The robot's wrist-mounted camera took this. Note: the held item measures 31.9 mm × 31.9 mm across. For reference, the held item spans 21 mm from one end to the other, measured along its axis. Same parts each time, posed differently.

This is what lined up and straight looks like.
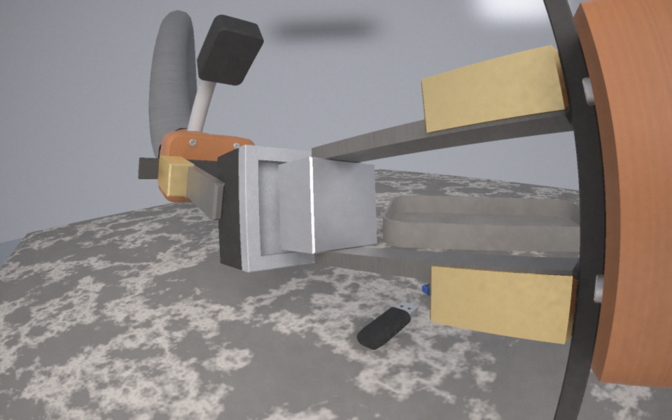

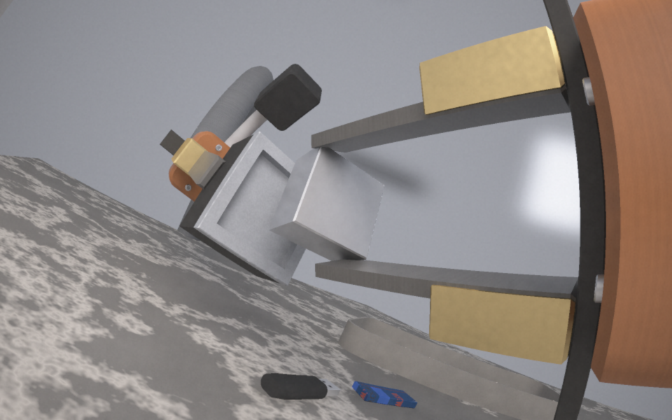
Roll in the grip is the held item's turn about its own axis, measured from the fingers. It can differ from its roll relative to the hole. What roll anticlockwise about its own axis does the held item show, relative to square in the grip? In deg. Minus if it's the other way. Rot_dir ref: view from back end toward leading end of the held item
-29
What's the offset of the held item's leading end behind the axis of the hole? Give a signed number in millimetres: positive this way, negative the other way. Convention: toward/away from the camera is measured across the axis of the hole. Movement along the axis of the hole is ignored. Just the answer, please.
+8.2
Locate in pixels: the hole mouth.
[273, 210]
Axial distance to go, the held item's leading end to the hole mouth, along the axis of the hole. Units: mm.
19.4 mm

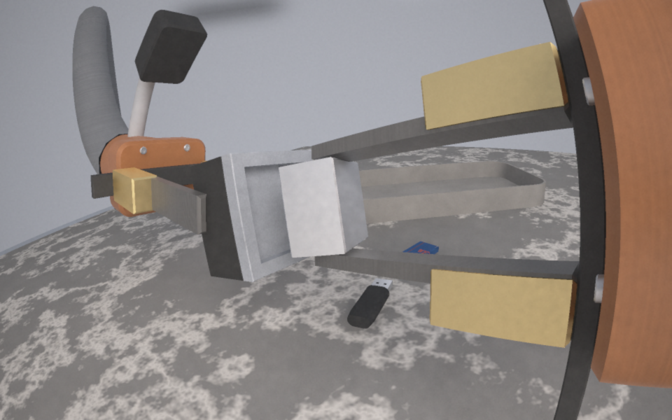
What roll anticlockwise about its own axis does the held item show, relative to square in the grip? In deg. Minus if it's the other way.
+5
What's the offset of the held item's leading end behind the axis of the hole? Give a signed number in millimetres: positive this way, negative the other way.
-4.7
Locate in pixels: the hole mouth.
[285, 208]
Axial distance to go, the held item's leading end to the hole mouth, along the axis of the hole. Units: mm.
14.0 mm

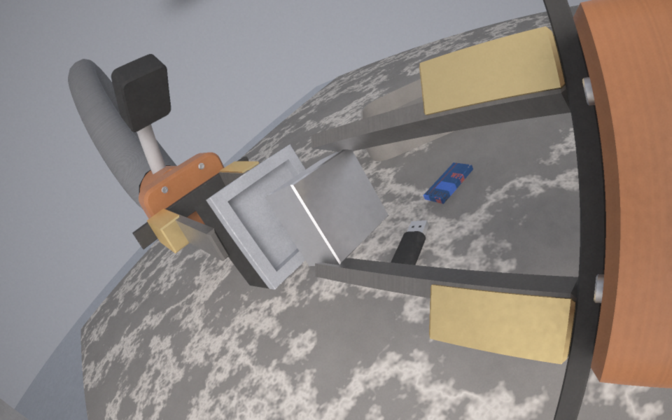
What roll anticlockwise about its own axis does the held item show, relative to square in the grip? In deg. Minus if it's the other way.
+30
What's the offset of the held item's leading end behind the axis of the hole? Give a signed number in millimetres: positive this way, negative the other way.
+1.1
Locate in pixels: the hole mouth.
[282, 213]
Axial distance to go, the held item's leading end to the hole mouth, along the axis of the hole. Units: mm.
24.1 mm

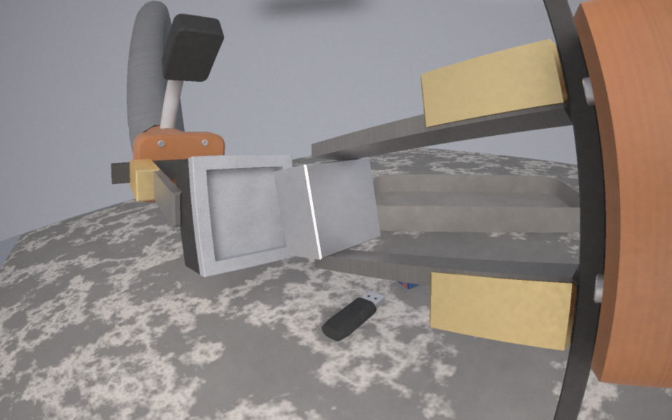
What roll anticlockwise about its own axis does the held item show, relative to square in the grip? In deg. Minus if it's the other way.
+10
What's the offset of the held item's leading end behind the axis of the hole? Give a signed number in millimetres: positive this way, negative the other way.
+15.0
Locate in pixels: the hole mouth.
[250, 211]
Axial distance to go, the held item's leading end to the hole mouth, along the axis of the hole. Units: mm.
25.5 mm

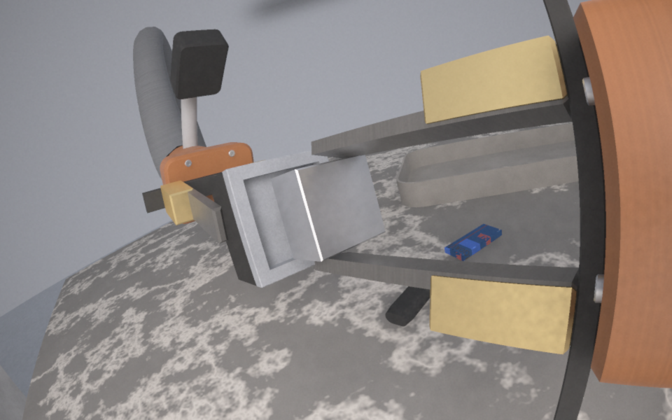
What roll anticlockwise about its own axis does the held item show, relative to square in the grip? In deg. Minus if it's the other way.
+15
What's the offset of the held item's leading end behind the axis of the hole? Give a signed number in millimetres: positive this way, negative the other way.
+2.8
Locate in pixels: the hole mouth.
[295, 212]
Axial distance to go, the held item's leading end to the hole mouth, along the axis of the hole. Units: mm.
11.6 mm

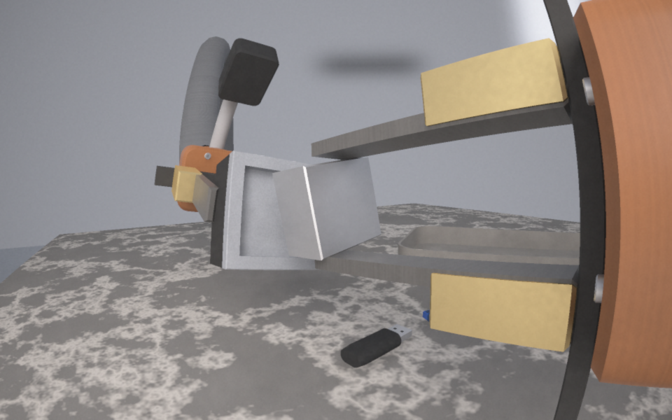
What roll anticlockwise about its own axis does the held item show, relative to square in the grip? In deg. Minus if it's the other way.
+11
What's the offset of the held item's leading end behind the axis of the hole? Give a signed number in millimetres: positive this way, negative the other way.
+5.1
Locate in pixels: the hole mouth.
[282, 213]
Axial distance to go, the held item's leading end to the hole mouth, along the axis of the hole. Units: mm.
17.9 mm
